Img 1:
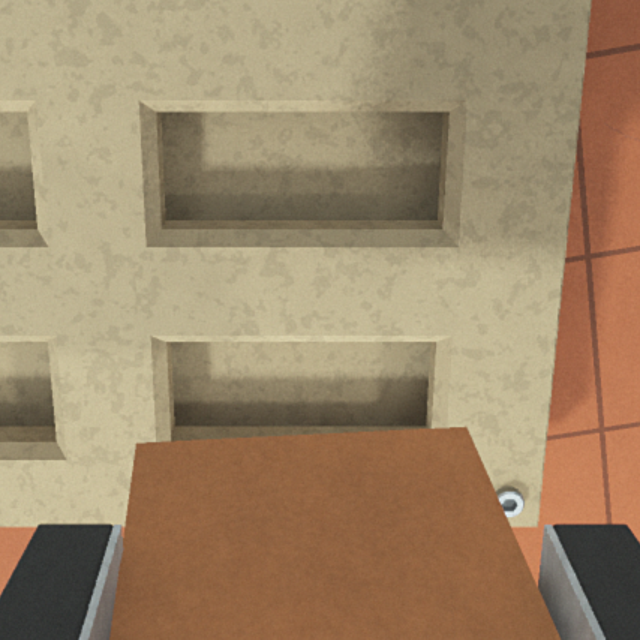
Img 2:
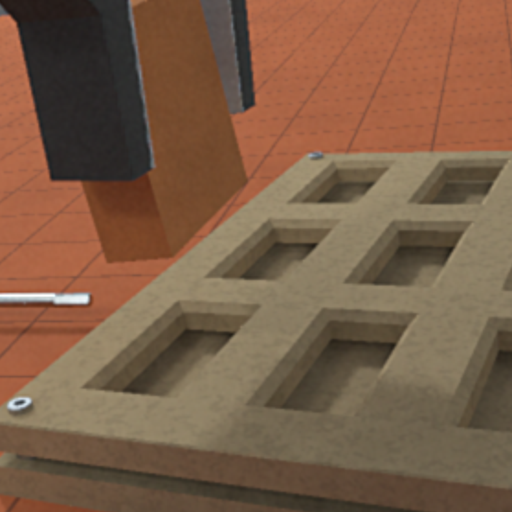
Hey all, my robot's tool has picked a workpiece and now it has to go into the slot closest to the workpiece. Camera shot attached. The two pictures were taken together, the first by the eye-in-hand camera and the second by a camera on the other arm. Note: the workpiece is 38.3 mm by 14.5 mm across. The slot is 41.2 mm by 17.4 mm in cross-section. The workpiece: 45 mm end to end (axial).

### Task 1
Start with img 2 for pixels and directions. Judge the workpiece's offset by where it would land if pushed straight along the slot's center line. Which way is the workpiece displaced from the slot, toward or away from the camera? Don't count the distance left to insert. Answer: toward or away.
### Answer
toward

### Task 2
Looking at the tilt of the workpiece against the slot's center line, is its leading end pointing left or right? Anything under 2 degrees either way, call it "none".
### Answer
right

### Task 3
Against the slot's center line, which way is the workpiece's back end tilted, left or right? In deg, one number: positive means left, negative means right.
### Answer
8

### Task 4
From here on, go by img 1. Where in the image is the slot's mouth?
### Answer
[301, 399]

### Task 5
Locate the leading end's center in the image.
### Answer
[303, 483]

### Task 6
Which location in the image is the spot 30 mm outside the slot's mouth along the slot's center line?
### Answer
[306, 533]

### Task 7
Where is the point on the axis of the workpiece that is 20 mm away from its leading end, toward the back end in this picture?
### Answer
[323, 631]

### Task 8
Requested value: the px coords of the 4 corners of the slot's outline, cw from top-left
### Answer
[164, 348], [438, 348], [432, 449], [169, 449]

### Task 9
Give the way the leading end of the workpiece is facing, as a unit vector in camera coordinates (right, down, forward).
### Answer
[-0.08, -0.38, 0.92]

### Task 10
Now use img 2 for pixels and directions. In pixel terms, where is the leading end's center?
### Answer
[181, 220]

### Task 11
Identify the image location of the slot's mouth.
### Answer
[177, 343]

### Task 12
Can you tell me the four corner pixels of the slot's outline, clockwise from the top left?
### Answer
[93, 384], [182, 303], [251, 307], [171, 392]

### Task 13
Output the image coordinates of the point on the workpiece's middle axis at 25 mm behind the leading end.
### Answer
[147, 102]

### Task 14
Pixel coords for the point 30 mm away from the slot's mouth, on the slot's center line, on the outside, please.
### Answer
[157, 209]

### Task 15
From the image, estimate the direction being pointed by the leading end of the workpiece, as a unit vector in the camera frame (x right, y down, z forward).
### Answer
[0.27, 0.92, 0.30]

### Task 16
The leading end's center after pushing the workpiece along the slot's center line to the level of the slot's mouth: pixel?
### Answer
[199, 344]

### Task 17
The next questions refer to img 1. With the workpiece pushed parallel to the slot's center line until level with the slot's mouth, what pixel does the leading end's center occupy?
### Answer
[299, 370]

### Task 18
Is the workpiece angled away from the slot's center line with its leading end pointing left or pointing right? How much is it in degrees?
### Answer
left, 4 degrees

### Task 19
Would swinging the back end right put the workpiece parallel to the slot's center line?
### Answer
no
